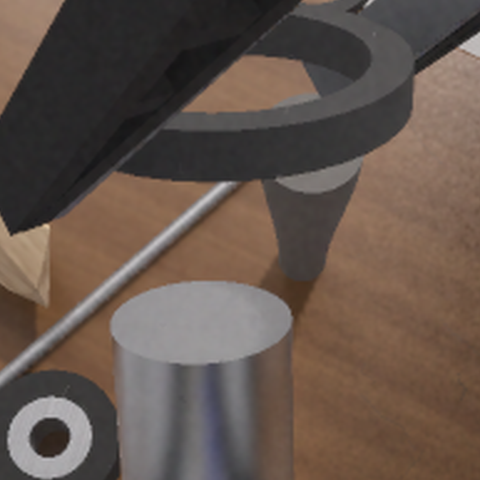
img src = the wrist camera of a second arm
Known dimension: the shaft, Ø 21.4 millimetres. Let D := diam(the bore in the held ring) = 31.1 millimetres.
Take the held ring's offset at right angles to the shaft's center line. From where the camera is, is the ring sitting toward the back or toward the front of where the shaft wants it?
front
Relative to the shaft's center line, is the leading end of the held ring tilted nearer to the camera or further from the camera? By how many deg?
further, 3 deg
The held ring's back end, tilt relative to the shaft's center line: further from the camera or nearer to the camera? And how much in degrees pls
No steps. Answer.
nearer, 3 deg
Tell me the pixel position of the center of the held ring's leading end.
(226, 104)
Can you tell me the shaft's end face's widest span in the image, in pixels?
181 px
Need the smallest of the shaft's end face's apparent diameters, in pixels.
83 px
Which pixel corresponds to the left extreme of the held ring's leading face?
(37, 111)
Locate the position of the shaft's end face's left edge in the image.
(110, 323)
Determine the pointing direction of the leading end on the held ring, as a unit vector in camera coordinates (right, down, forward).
[0.00, 0.88, 0.47]
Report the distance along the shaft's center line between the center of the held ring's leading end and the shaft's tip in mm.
28 mm
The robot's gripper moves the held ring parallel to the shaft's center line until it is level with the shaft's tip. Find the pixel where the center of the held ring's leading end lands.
(234, 333)
